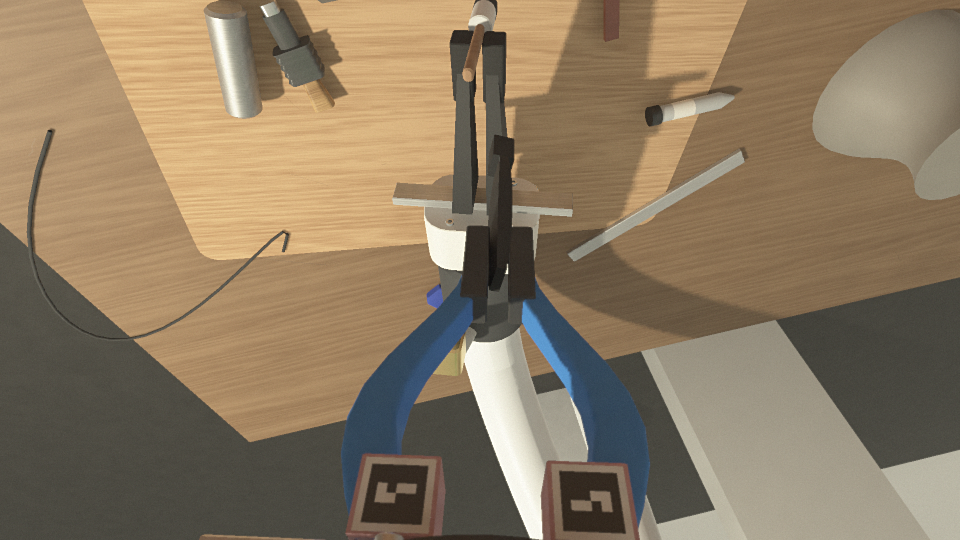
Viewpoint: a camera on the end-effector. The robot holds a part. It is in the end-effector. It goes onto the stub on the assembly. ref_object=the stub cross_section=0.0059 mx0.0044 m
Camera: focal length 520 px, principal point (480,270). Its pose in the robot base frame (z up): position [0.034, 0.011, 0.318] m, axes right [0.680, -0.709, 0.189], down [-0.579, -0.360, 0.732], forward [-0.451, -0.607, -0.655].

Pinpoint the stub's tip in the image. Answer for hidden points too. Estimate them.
(467,75)
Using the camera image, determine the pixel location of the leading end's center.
(501,146)
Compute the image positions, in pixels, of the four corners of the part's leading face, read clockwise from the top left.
(494,133), (514,138), (508,159), (488,154)
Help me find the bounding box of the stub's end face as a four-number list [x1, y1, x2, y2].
[464, 70, 471, 80]
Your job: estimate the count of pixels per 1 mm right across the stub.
2.5
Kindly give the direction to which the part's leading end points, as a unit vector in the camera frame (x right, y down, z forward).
[0.04, -0.69, 0.73]
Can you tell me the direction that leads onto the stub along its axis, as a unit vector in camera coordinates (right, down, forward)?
[0.11, -0.74, 0.66]
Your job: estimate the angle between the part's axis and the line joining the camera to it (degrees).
30°
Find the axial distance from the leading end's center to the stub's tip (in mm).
5 mm
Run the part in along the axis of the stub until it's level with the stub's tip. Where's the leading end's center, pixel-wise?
(502,139)
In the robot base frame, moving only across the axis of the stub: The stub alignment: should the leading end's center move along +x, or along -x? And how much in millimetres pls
+x, 11 mm
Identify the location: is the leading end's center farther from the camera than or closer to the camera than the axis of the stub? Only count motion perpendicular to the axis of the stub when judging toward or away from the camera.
Farther
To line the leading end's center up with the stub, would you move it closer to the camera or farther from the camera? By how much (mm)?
Closer, 25 mm
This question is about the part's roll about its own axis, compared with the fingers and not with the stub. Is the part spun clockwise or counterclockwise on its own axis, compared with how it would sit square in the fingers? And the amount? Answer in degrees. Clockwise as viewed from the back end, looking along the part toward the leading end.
Clockwise, 13°
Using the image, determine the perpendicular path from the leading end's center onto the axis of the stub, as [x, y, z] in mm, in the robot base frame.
[10.7, 29.6, -4.5]
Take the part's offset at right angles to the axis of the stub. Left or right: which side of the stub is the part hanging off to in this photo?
right
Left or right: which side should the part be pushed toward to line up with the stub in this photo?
left
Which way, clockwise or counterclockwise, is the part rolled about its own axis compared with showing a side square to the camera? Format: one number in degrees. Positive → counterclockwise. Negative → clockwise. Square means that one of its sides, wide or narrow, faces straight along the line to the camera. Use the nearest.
-13
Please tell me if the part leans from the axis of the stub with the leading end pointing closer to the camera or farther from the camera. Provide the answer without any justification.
Farther
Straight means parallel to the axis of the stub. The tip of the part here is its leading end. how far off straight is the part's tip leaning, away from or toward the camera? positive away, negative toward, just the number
+5°
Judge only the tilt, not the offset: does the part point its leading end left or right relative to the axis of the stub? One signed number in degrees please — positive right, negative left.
-3
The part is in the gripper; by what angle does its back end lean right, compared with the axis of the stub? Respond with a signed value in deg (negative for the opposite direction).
3
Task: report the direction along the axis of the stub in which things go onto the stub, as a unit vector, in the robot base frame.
[0.21, -0.22, -0.95]
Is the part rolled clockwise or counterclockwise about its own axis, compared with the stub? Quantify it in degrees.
Clockwise, 13°
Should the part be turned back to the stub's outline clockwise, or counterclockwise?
counterclockwise
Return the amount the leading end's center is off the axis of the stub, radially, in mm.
32 mm
